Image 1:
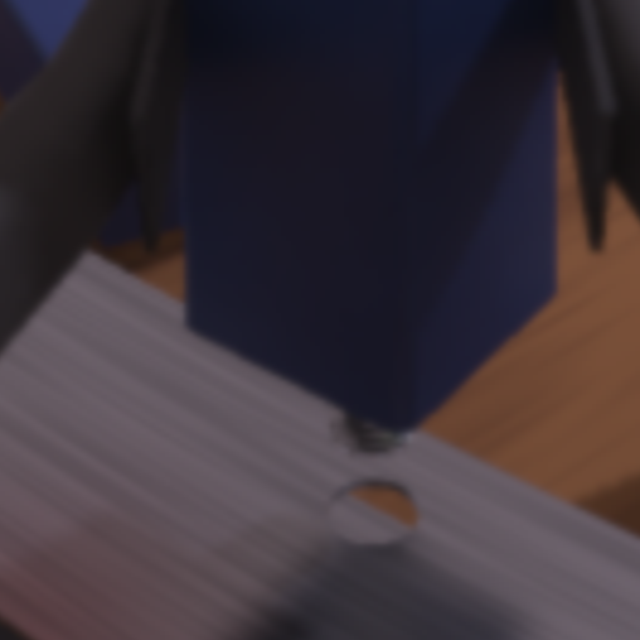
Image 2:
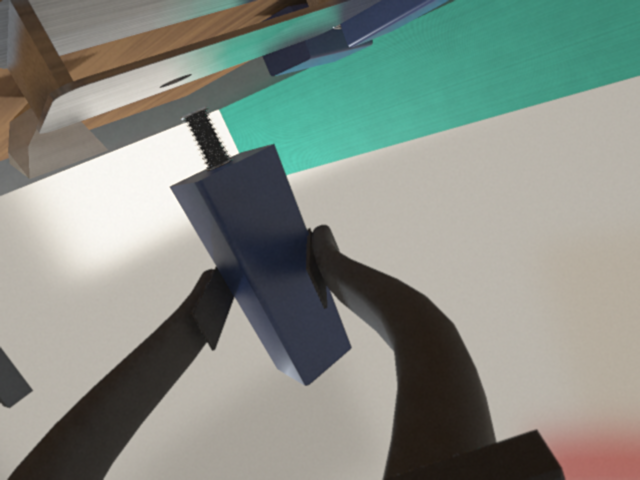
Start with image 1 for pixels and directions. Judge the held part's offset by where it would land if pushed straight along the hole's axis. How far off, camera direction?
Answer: 3 mm too far from the camera.
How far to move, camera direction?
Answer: 3 mm toward the camera.
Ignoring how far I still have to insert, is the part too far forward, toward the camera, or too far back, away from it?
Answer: It's too far back.
